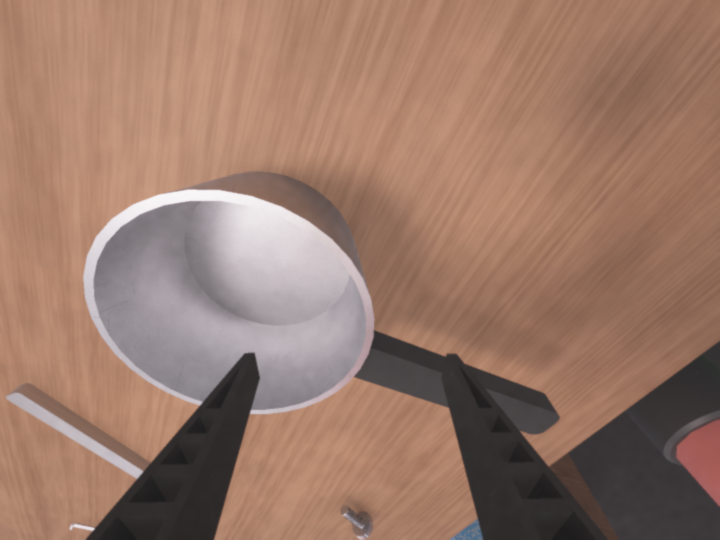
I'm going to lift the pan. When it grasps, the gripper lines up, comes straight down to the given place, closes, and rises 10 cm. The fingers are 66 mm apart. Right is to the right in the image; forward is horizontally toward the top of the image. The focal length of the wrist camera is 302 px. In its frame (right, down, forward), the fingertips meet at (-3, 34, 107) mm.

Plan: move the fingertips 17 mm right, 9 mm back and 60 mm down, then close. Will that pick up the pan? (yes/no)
yes
